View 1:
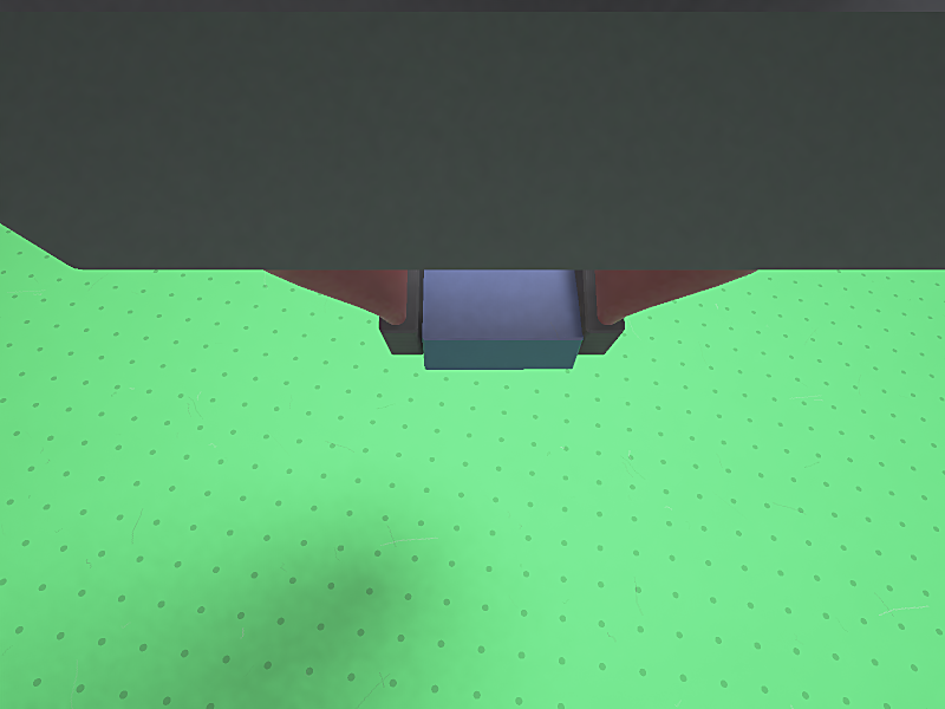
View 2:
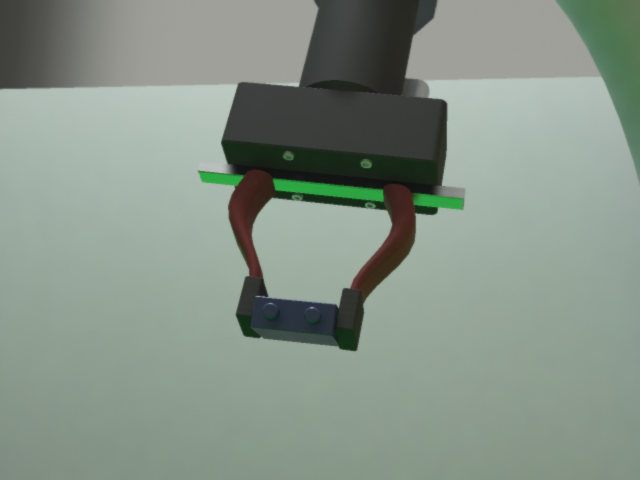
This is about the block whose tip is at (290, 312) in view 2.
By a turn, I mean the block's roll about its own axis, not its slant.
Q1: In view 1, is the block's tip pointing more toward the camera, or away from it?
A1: Away
